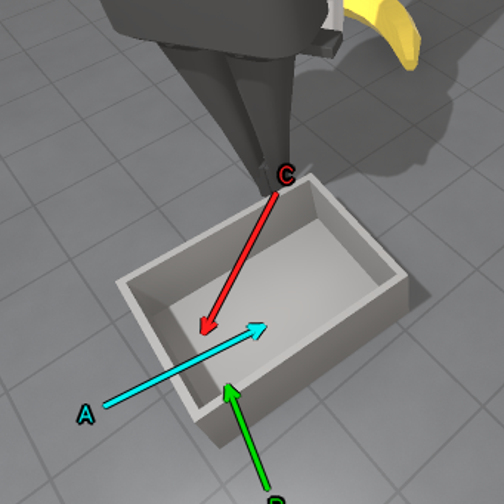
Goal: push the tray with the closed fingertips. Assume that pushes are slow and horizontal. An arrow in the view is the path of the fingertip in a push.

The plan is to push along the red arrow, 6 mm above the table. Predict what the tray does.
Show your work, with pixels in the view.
The push goes from [275, 194] to [203, 332].
In the view, it goes mostly down.
The center of mass is at [271, 302]. Projected to the push's height, it's at [274, 309].
The push's line passes left of the center of mass.
Pushing down, left of the center of mass, turns it counterclockwise.
Answer: It slides, and turns counterclockwise by about 20° (seen from above).
